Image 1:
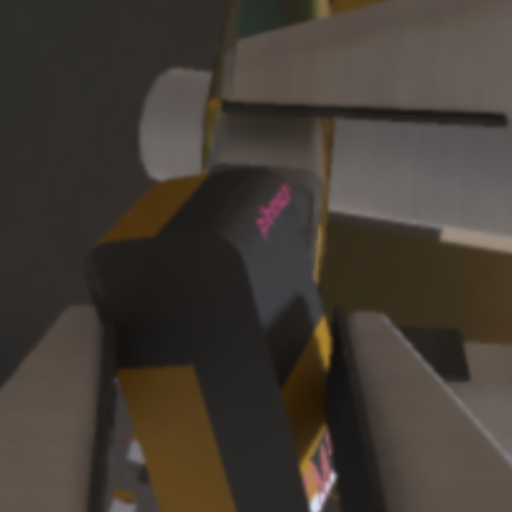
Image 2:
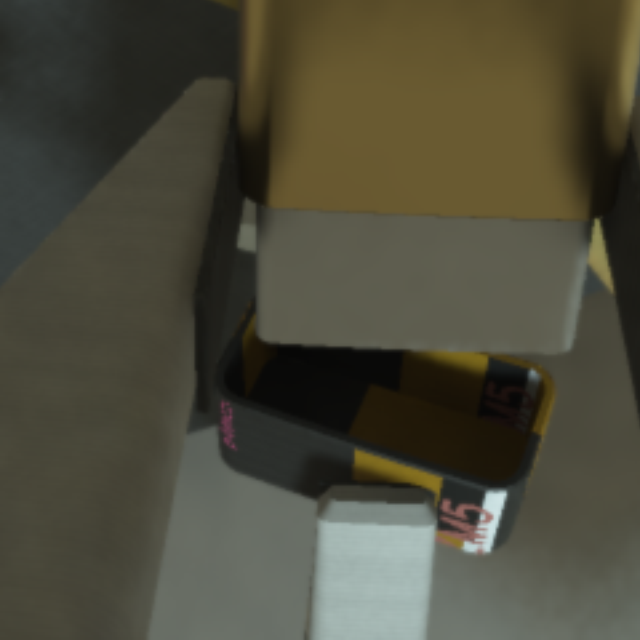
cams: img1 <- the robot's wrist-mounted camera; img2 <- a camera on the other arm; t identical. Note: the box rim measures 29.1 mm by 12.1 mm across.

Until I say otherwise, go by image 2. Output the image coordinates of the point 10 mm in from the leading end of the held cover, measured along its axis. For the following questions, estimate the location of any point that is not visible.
(380, 432)

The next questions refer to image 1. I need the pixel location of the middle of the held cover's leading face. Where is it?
(252, 321)

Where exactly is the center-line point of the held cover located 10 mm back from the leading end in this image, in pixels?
(218, 372)

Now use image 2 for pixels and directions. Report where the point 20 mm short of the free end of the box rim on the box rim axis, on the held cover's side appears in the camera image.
(400, 452)

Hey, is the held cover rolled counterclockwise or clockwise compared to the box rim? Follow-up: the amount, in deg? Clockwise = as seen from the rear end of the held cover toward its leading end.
counterclockwise, 18 degrees

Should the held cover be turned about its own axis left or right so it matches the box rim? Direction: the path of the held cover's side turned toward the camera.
right

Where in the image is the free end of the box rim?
(414, 307)

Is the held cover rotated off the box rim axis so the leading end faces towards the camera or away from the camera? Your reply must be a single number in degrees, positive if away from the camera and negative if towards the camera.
-15

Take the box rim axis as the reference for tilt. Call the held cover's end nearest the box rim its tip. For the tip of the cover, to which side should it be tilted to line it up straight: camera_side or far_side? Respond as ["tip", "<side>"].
["tip", "far_side"]

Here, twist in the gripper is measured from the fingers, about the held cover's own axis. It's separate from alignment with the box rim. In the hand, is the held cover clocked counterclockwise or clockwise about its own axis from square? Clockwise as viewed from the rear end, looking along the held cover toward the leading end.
counterclockwise

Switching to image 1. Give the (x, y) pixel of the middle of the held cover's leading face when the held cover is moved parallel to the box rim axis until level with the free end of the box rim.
(256, 272)

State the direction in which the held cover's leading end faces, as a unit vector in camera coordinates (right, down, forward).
[0.42, -0.34, 0.84]

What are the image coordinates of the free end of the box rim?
(256, 290)

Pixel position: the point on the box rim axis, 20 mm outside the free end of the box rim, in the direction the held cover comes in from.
(246, 393)

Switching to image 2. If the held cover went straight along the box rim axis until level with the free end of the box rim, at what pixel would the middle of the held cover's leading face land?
(391, 305)

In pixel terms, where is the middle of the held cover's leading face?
(385, 384)

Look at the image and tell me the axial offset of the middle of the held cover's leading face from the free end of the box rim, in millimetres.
10 mm
